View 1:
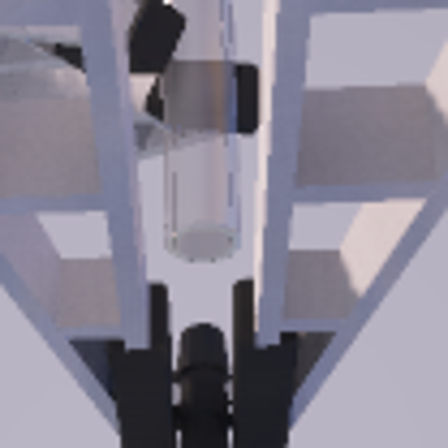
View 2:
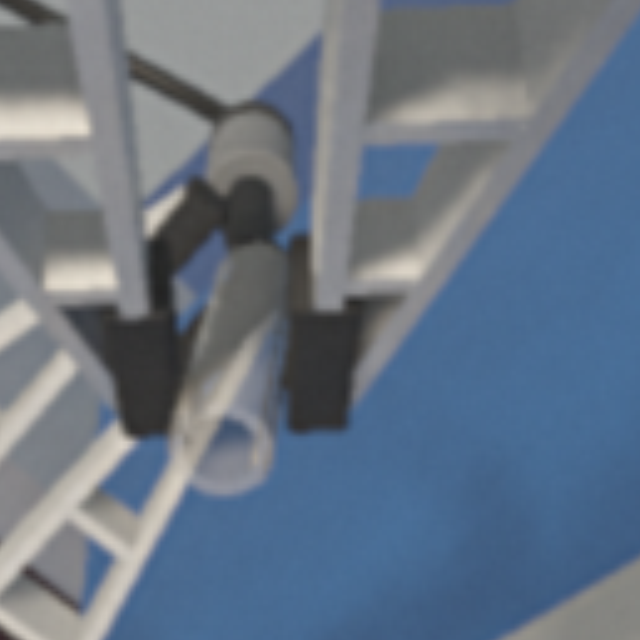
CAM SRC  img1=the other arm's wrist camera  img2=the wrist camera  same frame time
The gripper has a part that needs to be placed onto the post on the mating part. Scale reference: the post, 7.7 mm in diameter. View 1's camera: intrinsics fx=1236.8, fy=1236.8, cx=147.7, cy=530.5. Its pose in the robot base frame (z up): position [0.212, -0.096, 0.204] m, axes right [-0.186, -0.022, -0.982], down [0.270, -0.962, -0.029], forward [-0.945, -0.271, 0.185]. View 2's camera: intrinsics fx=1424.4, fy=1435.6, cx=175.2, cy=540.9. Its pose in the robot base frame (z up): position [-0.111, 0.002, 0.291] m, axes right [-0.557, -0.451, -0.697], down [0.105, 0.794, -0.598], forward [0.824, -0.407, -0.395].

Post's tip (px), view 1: (202, 336)
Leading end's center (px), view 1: (203, 244)
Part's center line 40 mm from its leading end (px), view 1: (197, 13)
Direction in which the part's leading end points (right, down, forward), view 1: [0.01, 0.95, -0.30]
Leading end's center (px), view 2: (259, 283)
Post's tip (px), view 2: (249, 252)
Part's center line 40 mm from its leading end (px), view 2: (223, 436)
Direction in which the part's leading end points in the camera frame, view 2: [0.14, -0.55, 0.82]
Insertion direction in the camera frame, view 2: [0.05, -0.47, 0.88]
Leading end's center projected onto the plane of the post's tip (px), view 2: (259, 245)
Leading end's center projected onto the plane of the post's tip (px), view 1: (205, 342)
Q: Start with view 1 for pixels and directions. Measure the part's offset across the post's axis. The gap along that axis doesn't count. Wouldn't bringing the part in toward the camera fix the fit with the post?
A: Yes
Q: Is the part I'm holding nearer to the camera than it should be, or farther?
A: It's farther than it should be.
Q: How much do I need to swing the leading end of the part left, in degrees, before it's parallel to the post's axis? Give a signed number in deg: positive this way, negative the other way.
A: 0
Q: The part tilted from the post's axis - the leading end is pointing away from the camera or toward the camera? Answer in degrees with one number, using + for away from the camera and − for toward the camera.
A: 8
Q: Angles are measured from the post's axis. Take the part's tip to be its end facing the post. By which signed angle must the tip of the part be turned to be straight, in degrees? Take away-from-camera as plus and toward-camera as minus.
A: -8°
